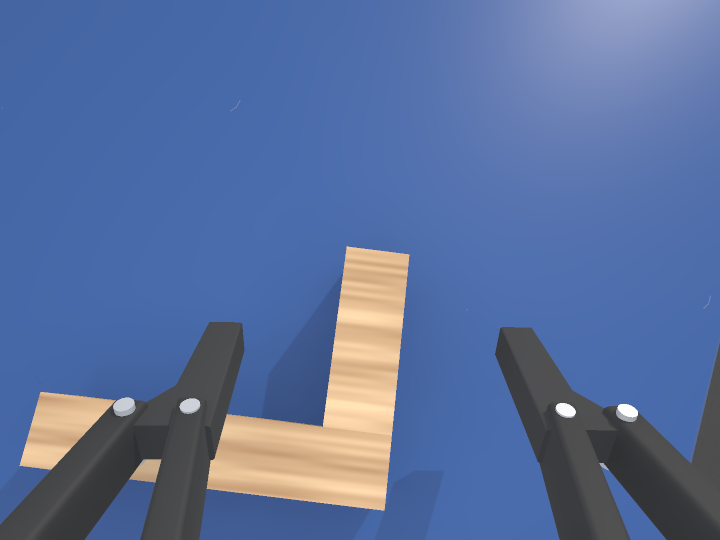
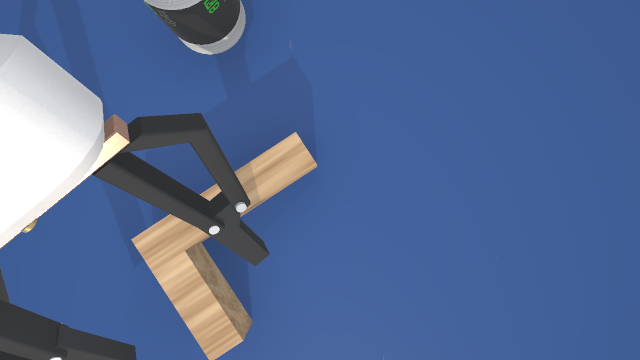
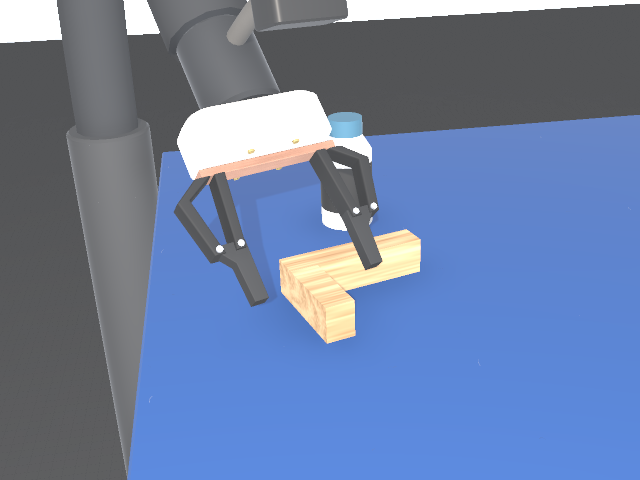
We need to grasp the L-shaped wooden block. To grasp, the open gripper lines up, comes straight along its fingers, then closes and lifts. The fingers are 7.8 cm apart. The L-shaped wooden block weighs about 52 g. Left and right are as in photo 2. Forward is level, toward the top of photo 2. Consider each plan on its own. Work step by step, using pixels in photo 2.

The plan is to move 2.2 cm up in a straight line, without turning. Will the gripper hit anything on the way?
Path of the gripper's tip: (193, 306) to (176, 323)
Height above the table: 2.8 cm to 5.0 cm
Nothing is in the way.
Answer: No

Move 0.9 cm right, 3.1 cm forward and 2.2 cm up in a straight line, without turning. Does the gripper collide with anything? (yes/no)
Path of the gripper's tip: (193, 306) to (197, 255)
Height above the table: 2.8 cm to 5.0 cm
Nothing is in the way.
Answer: no

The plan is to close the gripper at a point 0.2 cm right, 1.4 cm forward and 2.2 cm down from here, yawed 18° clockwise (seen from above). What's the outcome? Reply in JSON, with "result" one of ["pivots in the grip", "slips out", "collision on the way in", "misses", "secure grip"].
Open fingertips: (149, 293) and (273, 244)
Their height above the table: 0.5 cm
Way in: a finger hits the L-shaped wooden block at (264, 195).
Answer: {"result": "collision on the way in"}

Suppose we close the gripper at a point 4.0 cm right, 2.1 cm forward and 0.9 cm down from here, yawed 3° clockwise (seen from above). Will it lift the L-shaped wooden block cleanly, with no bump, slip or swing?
Open fingertips: (215, 304) and (330, 219)
Their height above the table: 1.9 cm
Way in: a finger hits the L-shaped wooden block at (181, 297).
Answer: No
